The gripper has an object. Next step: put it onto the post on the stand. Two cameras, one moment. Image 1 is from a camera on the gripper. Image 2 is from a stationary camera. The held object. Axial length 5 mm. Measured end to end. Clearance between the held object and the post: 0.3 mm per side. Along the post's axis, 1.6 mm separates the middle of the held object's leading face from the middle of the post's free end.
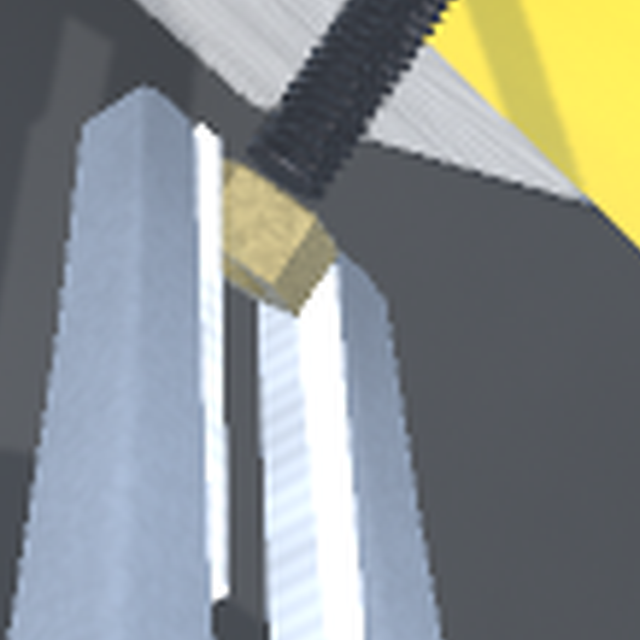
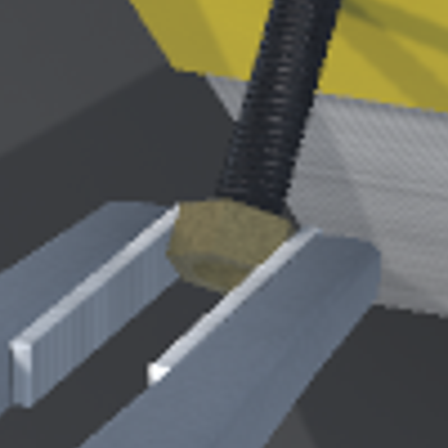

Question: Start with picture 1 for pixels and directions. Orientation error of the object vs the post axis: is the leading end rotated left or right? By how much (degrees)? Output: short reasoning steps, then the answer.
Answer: Leading end at (268, 197)
10 mm back along its center line: (178, 331)
If it were straight, that would be at (178, 331)
The difference has a component of 0.2 px left
At about 16.48 px/mm, that's 0.2 / 16.48 = 0.0 mm
Its tail end leans asin(0.0 / 10) = 0° that way
=> 0°
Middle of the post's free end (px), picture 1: (282, 175)
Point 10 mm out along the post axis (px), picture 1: (193, 309)
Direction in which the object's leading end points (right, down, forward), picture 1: [0.57, -0.78, 0.26]
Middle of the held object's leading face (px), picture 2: (244, 222)
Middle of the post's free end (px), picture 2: (248, 205)
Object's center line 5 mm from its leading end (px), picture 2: (228, 275)
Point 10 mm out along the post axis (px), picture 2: (217, 311)
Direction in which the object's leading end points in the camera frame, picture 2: [0.18, -0.93, 0.32]
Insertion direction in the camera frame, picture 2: [0.18, -0.93, 0.32]
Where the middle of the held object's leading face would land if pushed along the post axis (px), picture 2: (249, 205)
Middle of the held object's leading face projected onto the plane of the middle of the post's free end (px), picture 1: (282, 176)
